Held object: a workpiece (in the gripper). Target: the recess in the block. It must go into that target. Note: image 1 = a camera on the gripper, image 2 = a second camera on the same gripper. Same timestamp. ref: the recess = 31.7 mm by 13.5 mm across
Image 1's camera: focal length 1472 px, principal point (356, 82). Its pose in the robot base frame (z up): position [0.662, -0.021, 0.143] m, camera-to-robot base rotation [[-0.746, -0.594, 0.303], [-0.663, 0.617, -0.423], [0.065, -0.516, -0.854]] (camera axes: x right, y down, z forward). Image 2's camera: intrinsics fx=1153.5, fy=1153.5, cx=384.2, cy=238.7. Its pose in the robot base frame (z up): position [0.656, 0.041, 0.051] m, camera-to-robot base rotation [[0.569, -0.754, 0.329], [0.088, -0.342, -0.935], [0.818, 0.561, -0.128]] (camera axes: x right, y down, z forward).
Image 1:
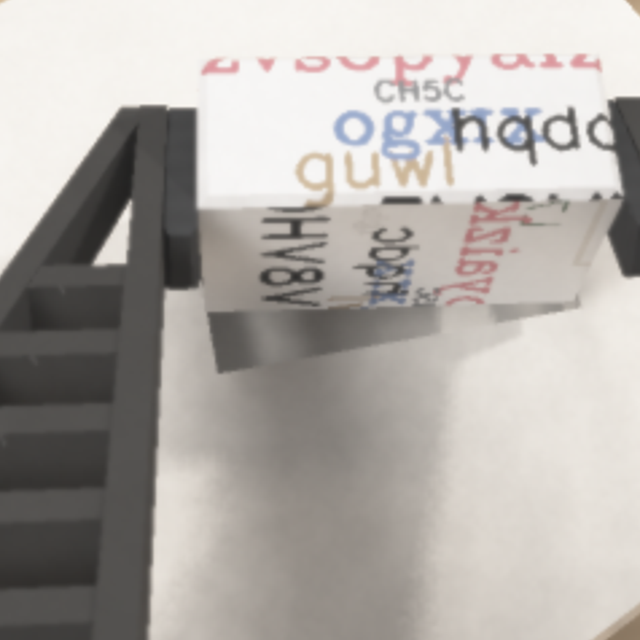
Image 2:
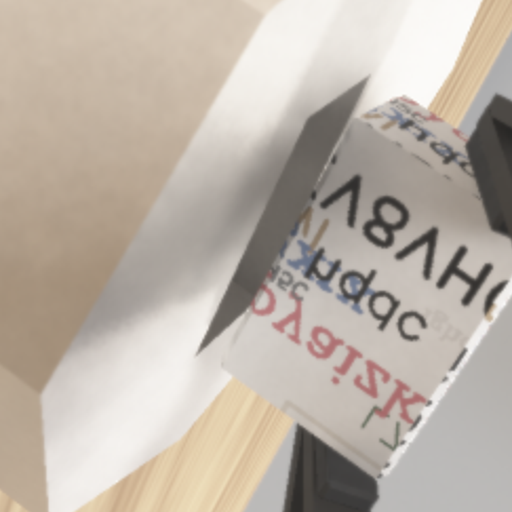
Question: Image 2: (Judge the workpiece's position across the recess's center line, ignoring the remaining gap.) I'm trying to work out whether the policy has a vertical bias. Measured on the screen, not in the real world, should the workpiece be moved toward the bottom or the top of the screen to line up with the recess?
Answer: Bottom

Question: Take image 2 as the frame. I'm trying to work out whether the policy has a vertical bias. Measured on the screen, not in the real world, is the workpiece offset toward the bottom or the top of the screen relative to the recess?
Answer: Top

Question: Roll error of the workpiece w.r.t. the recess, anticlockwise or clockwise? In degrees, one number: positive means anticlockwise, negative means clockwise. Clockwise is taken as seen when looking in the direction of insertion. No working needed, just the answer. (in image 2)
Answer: -9

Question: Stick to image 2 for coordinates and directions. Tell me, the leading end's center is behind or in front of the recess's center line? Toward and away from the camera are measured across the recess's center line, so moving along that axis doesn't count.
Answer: behind
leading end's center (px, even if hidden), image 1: (385, 241)
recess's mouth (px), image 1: (386, 267)
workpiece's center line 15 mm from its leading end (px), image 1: (400, 158)
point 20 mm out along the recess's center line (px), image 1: (407, 159)
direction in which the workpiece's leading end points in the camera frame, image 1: [-0.06, 0.52, 0.85]
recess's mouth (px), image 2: (280, 219)
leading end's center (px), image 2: (306, 228)
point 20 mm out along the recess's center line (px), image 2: (445, 334)
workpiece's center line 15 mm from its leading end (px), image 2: (429, 313)
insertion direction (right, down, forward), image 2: [-0.82, -0.56, 0.13]
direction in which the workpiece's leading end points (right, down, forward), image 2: [-0.82, -0.56, 0.13]
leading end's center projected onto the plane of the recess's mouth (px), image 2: (286, 214)
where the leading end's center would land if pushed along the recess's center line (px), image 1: (382, 253)
